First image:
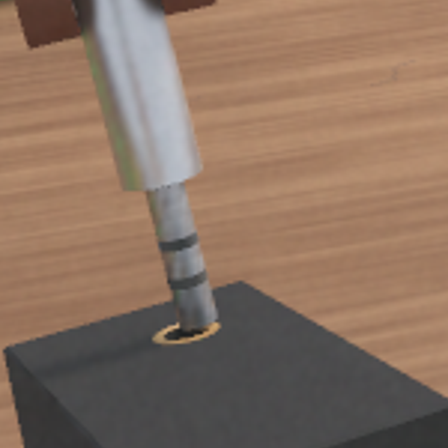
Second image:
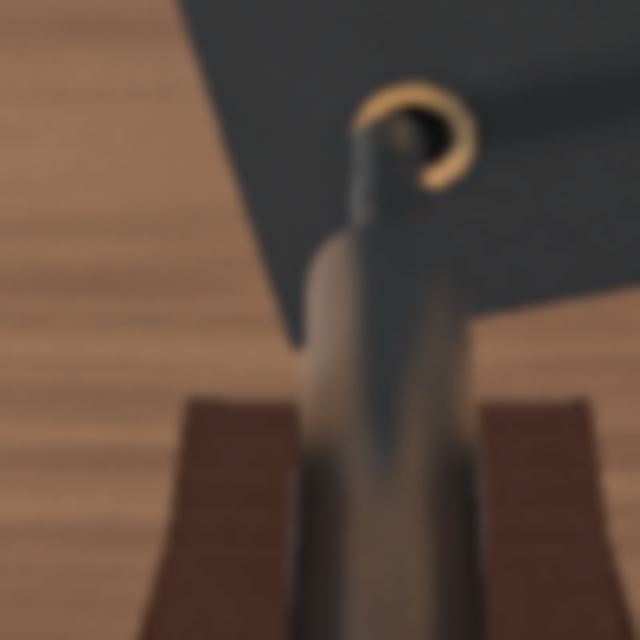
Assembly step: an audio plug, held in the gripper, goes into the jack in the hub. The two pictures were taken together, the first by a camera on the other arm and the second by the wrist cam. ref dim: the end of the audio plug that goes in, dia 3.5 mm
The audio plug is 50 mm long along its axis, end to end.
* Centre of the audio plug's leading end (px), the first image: (199, 327)
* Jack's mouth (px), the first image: (186, 332)
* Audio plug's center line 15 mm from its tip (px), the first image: (159, 166)
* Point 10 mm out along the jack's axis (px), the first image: (165, 224)
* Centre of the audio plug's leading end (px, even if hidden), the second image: (390, 138)
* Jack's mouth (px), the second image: (415, 137)
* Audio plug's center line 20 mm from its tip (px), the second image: (389, 359)
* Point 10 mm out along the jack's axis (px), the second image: (404, 243)
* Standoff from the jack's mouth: 0.2 mm
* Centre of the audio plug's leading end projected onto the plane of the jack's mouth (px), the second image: (390, 136)
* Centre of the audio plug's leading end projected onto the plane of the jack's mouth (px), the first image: (200, 329)
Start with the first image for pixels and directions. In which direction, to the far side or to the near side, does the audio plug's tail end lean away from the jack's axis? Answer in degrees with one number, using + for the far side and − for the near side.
-1.1
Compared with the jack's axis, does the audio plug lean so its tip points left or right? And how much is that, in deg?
3.2° right
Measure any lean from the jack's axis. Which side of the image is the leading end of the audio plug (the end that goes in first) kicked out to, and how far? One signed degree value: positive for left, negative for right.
-3.2°
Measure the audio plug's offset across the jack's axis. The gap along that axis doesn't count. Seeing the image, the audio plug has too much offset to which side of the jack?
The right
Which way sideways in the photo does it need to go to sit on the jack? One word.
left
